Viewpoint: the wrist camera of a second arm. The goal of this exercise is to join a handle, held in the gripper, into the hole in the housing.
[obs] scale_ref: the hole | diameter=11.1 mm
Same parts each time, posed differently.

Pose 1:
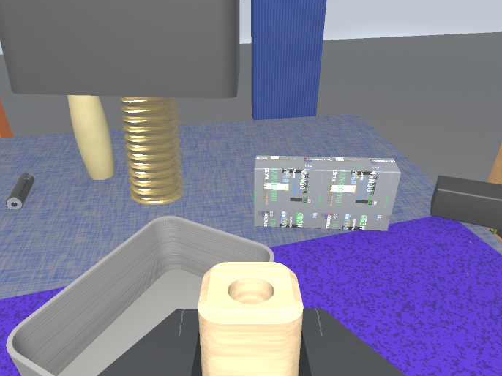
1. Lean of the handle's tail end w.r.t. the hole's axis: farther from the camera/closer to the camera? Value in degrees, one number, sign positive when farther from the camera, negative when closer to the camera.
-3
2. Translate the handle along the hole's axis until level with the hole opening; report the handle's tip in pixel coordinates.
(169, 313)

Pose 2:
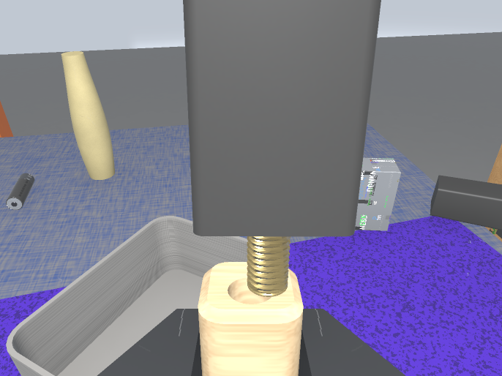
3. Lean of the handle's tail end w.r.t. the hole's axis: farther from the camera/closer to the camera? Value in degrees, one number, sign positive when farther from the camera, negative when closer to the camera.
0
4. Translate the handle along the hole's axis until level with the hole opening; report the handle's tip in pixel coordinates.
(267, 288)

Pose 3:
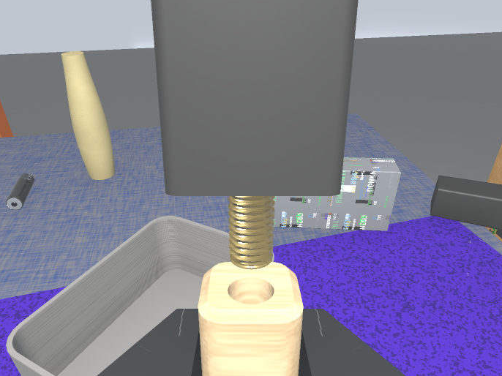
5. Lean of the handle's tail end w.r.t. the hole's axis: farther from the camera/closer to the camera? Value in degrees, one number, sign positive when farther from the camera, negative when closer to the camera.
0
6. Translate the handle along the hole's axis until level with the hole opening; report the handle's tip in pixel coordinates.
(250, 294)

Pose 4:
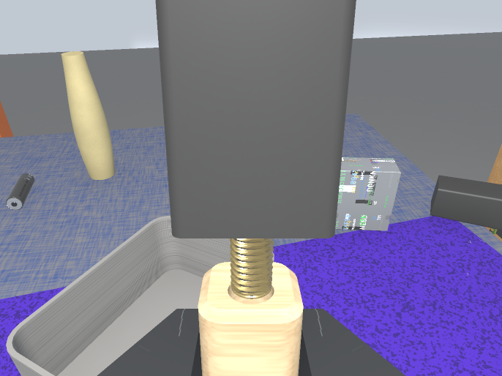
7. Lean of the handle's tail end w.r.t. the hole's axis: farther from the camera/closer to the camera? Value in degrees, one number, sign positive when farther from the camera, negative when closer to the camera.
0
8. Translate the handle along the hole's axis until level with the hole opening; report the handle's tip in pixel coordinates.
(251, 290)

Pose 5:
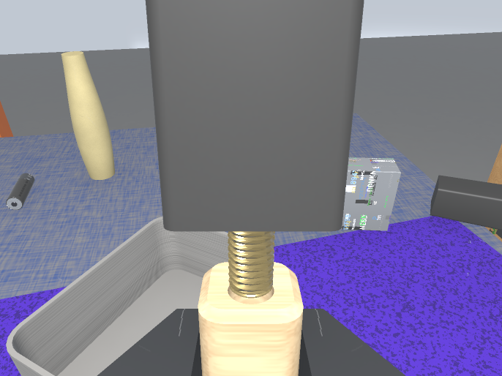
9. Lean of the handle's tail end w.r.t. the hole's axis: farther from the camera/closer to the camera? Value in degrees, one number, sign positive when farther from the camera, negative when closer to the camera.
0
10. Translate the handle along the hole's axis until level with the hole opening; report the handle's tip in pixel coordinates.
(250, 303)

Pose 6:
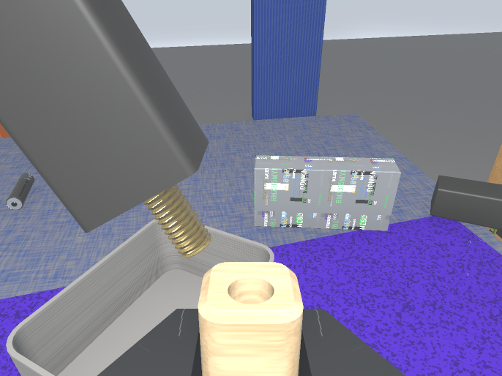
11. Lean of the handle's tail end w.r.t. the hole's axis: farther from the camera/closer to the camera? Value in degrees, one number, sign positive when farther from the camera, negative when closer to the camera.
3
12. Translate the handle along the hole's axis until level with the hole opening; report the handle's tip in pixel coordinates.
(197, 258)

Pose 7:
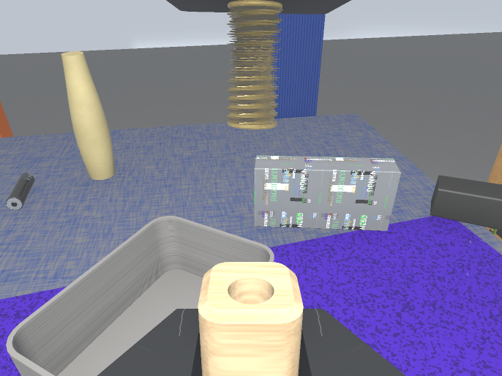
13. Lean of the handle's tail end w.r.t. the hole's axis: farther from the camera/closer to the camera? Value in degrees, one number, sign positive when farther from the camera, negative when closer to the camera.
2
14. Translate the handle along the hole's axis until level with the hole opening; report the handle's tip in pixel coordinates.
(250, 294)
